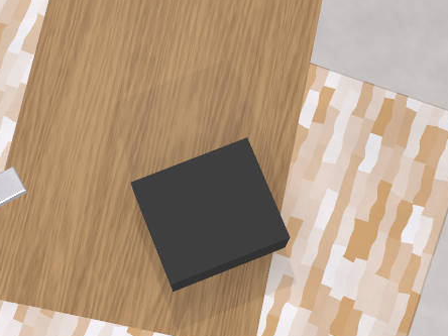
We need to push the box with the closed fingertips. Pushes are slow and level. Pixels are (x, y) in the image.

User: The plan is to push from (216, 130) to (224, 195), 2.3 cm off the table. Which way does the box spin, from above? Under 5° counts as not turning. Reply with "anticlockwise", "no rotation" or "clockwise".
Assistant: clockwise
